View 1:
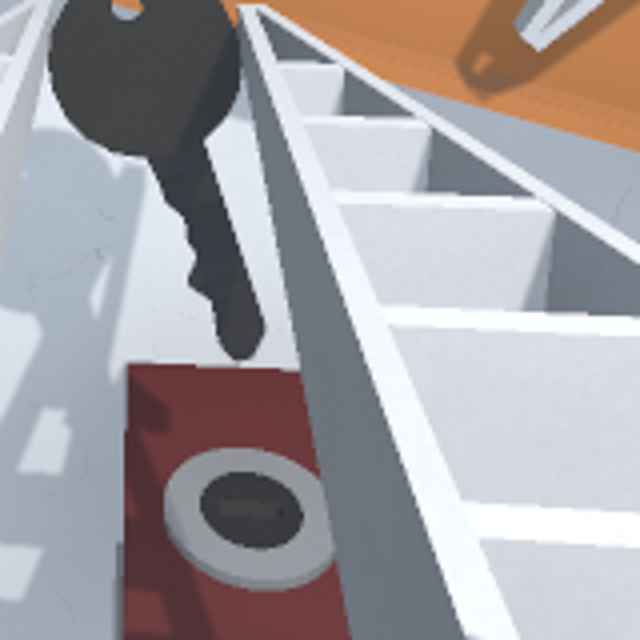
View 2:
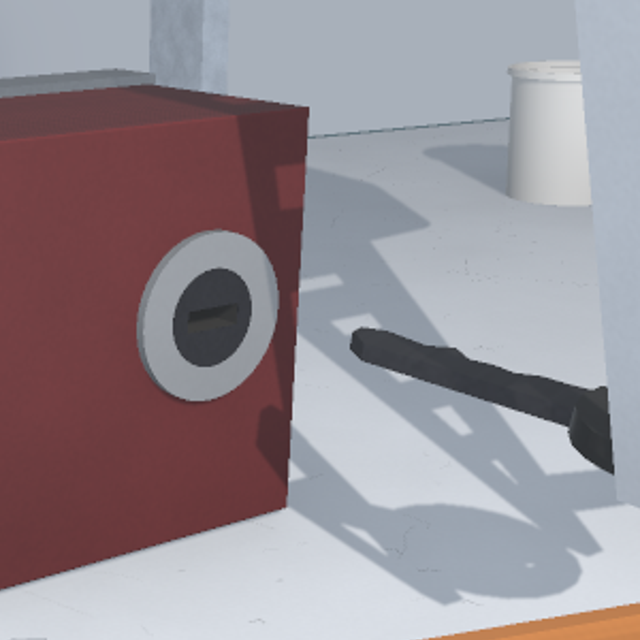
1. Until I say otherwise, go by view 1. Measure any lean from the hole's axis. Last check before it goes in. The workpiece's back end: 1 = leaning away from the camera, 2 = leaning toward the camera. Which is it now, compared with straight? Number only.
1

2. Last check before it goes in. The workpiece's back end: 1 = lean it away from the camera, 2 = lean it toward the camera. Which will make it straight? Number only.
2

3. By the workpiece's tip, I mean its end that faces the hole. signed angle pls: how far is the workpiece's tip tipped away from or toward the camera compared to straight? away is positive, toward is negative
-5°

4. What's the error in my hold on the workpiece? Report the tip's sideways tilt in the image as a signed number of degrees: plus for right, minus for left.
20°

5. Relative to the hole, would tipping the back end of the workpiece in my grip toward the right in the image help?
Yes

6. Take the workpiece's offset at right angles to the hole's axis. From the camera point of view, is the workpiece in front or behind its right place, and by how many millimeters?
In front, 3.0 mm

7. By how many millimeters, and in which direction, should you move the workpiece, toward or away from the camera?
3.0 mm away from the camera

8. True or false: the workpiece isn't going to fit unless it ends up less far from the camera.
False

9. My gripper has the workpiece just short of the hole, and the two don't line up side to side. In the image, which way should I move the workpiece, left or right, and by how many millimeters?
Right, 1.8 mm

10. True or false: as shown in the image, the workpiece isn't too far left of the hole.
False

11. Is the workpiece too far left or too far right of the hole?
left
